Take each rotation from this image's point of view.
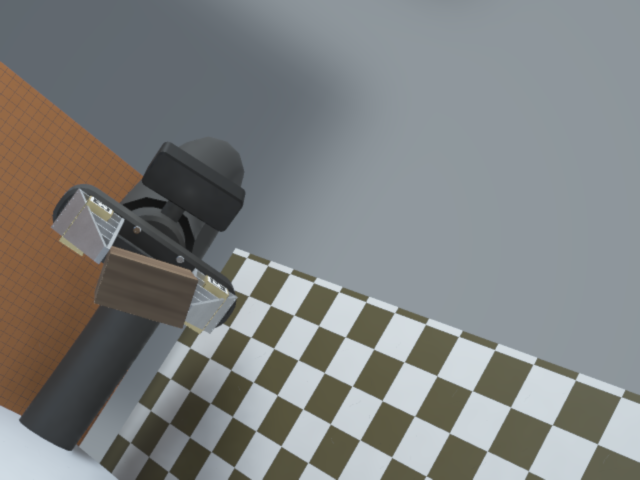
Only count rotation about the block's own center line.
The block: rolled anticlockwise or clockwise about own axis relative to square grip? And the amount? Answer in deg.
Anticlockwise, 17 deg

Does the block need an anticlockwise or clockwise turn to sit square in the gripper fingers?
Clockwise
